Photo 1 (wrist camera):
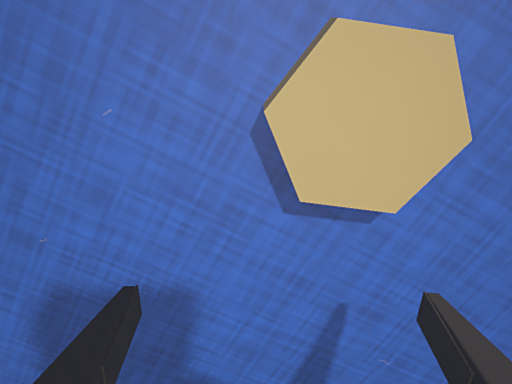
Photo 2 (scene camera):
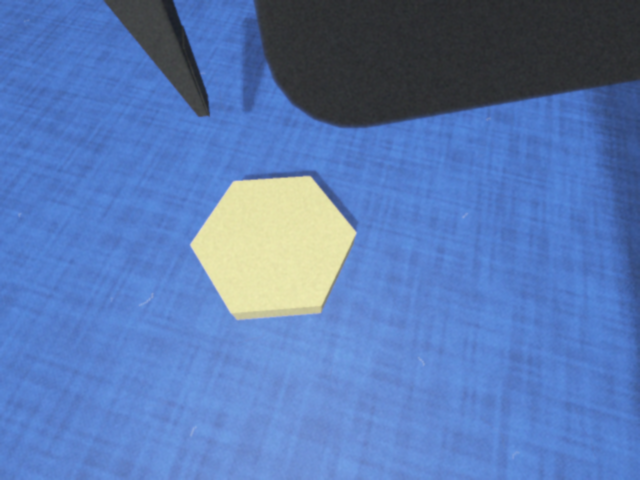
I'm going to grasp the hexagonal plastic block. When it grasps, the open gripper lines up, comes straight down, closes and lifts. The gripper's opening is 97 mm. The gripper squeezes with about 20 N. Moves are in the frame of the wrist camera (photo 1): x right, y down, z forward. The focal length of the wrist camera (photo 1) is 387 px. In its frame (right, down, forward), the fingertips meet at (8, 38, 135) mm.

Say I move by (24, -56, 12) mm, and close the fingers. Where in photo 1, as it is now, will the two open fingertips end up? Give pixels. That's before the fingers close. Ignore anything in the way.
(214, 143) and (469, 149)

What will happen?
It's held firmly, and lifts cleanly.

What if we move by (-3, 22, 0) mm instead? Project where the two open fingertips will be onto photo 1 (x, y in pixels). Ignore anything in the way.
(132, 363) and (411, 369)

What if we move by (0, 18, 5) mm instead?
(144, 345) and (413, 350)

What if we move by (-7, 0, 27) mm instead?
(142, 281) and (374, 286)

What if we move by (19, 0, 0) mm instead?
(195, 299) and (474, 305)

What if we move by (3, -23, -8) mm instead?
(143, 237) and (440, 243)

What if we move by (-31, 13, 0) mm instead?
(51, 338) and (330, 344)
